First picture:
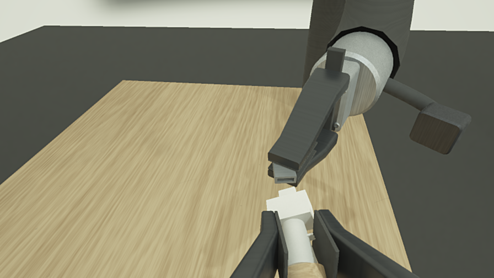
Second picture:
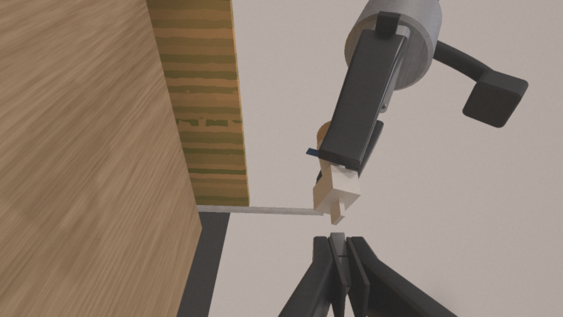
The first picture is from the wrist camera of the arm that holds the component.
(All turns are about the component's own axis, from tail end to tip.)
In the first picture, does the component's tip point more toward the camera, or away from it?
away
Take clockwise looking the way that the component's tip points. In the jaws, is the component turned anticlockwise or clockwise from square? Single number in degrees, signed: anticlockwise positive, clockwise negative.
22.2
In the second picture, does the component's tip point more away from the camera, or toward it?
toward
